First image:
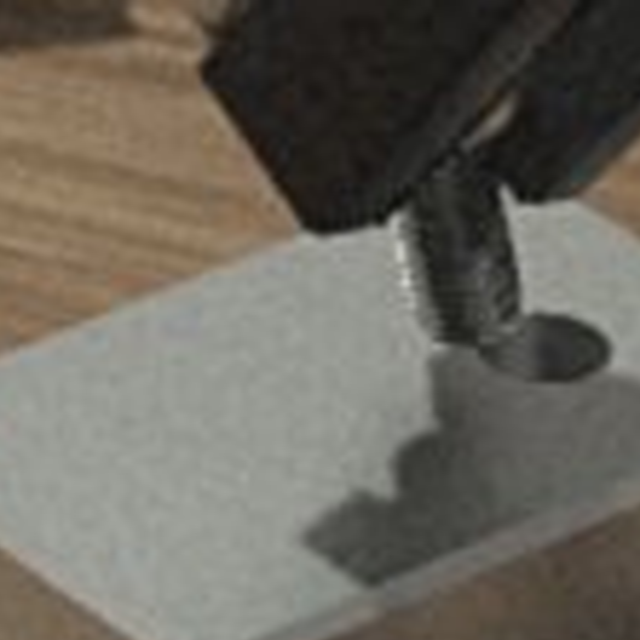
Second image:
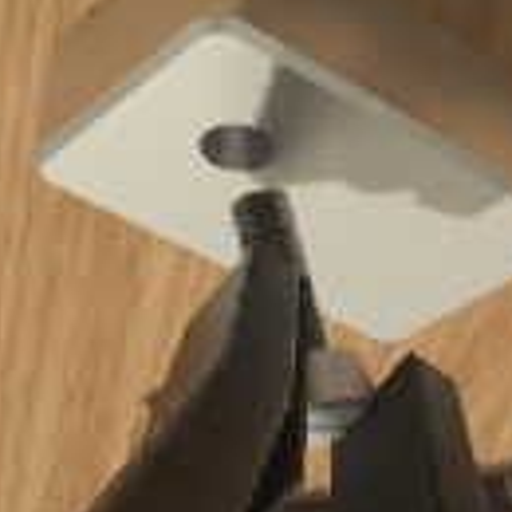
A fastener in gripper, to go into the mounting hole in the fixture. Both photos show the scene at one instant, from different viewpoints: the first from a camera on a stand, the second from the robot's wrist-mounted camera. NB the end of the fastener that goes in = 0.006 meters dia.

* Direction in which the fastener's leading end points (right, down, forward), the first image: [0.31, 0.53, 0.79]
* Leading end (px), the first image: (469, 310)

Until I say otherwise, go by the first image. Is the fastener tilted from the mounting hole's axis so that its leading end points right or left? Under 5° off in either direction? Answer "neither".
Right

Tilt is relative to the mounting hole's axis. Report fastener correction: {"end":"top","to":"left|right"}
{"end":"top","to":"right"}
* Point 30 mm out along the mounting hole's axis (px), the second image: (208, 434)
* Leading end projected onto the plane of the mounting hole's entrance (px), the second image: (260, 174)
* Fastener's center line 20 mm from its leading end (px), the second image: (310, 397)

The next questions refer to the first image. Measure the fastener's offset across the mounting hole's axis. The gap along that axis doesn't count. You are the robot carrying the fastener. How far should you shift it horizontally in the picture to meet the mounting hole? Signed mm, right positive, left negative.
+4.2 mm
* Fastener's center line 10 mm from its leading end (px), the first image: (442, 184)
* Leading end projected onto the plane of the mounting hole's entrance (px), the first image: (464, 358)

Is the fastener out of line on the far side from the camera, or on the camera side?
On the camera side, 1.7 mm.

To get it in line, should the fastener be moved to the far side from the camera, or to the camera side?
To the far side from the camera, 1.7 mm.
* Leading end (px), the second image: (258, 200)
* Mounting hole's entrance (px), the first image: (544, 347)
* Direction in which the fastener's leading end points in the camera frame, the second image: [-0.25, -0.90, 0.36]

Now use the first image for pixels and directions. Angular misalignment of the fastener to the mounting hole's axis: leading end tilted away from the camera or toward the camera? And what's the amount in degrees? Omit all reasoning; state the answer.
Away, 17°

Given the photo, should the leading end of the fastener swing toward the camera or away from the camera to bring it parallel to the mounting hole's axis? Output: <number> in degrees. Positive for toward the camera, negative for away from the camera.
+17
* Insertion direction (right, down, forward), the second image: [0.06, -0.84, 0.54]
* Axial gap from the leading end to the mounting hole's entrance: 3.0 mm
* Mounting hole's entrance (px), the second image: (237, 148)
